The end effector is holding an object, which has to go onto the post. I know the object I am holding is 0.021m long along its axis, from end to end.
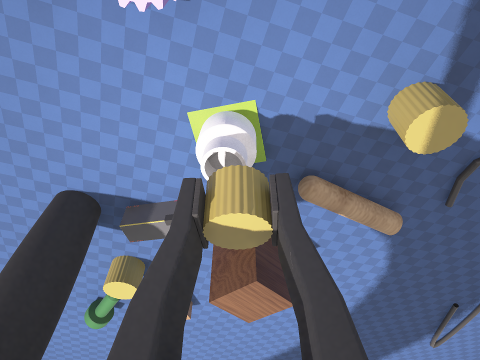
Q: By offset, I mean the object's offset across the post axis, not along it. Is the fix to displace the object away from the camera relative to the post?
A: No
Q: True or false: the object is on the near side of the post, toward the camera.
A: False
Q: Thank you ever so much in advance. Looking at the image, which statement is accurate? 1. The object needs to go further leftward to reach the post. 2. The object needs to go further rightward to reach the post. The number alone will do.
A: 1
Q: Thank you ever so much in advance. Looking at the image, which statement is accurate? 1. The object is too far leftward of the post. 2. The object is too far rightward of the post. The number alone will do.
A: 2
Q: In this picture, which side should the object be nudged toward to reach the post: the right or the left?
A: It should be nudged toward the left.
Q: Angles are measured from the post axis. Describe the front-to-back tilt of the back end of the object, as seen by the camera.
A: Leaning away from the camera
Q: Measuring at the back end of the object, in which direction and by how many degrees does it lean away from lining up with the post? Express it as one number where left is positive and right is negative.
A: -4°
